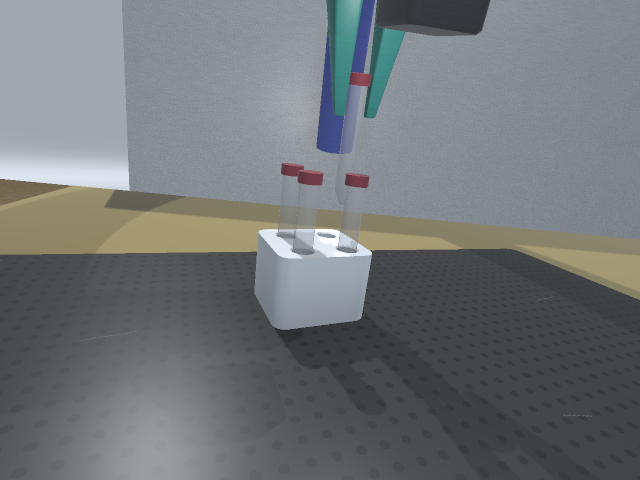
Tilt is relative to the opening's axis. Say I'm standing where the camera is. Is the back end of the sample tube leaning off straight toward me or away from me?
Toward

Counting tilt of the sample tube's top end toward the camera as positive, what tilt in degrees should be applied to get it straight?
-10.2°

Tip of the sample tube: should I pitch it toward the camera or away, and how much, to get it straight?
Toward, 10.2°

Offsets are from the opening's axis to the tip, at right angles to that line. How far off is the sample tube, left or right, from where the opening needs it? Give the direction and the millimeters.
7.2 mm right

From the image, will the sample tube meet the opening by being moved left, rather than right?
Yes

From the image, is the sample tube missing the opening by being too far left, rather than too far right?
No
